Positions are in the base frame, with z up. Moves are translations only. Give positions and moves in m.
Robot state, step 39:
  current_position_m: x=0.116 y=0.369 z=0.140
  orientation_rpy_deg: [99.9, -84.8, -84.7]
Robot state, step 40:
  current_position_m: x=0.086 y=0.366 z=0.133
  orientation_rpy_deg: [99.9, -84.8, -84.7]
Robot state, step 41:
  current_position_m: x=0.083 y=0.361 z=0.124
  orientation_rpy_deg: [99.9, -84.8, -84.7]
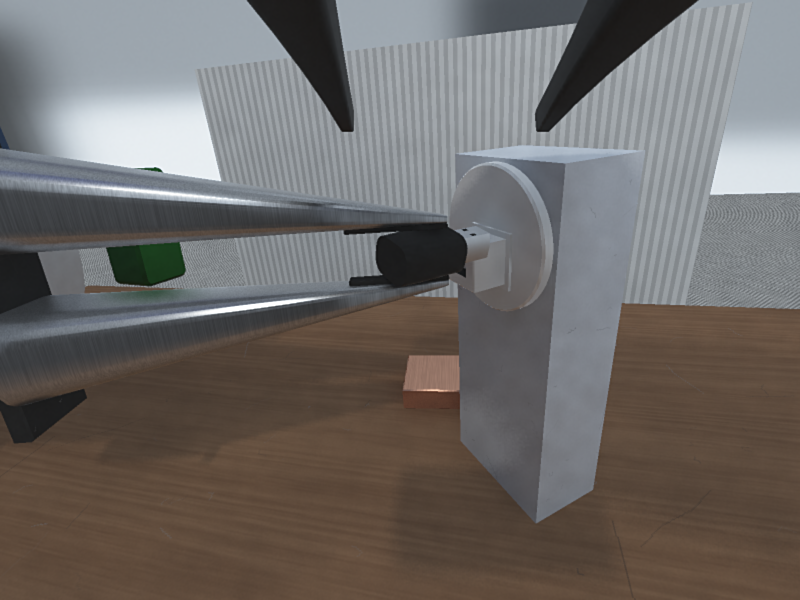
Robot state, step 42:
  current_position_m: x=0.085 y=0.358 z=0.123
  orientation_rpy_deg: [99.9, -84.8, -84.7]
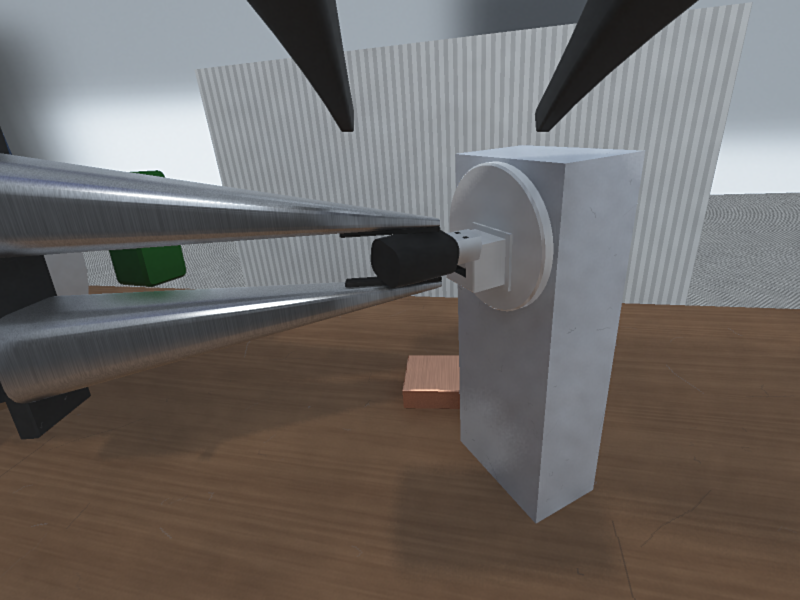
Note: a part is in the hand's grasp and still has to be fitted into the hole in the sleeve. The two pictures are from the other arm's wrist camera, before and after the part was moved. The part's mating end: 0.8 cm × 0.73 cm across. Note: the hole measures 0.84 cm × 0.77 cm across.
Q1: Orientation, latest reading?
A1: [99.9, -84.8, -84.7]
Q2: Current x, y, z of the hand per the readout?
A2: x=0.085 y=0.358 z=0.123
